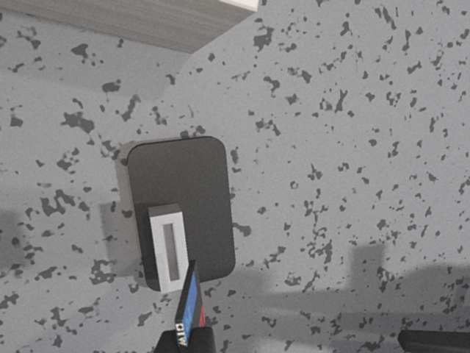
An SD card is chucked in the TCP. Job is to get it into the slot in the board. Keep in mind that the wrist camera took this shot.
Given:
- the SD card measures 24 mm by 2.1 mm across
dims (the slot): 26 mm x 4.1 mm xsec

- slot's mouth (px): (171, 253)
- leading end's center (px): (198, 292)
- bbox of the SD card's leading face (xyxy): [189, 259, 206, 324]
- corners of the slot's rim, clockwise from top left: (162, 225), (172, 223), (179, 280), (170, 282)
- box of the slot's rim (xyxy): [162, 223, 179, 282]
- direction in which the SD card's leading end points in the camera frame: [-0.01, -0.22, 0.97]
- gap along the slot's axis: 36.8 mm
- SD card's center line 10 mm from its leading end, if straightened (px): (204, 309)
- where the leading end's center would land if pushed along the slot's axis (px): (181, 249)
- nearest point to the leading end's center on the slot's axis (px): (185, 298)
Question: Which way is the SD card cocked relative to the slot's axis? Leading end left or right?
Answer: right
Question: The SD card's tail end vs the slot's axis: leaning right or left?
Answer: left
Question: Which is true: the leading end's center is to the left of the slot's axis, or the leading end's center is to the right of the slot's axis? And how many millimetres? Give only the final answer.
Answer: 4.5 mm right
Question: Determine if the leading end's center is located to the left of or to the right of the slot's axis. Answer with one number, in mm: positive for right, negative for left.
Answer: 4.5
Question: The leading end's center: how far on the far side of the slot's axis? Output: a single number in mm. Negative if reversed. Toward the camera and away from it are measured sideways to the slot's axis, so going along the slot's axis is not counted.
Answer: -0.3
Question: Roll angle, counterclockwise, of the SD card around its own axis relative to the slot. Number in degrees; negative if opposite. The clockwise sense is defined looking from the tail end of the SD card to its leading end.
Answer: 2
